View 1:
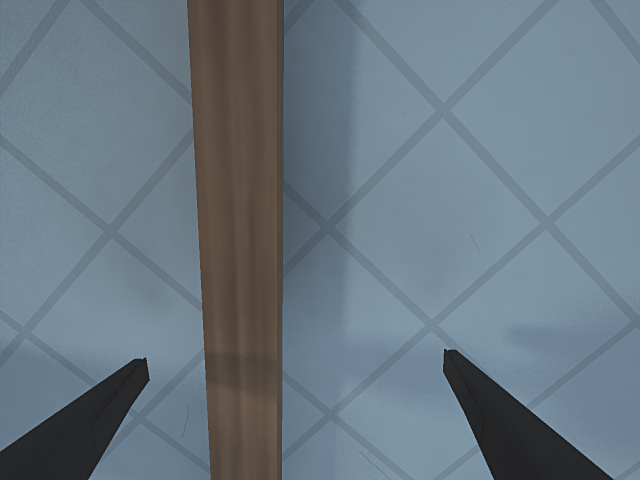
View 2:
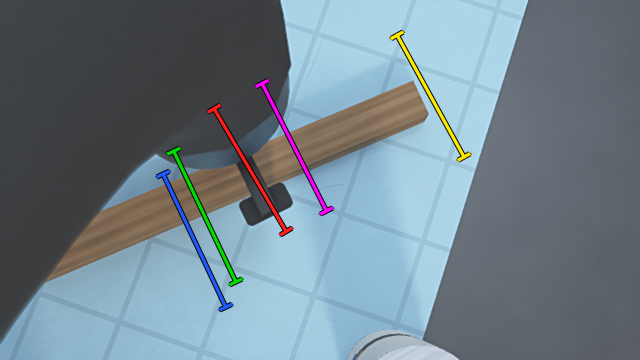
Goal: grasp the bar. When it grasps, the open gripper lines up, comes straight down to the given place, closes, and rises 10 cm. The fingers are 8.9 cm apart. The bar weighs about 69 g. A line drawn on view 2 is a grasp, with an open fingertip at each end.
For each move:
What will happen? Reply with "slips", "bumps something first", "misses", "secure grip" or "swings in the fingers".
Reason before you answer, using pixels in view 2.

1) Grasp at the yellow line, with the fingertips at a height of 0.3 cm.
Open fingertips: (397, 35) and (463, 156)
Way in: clear.
Between the pads: nothing. They close 0.5 cm to the side of it.
Answer: misses
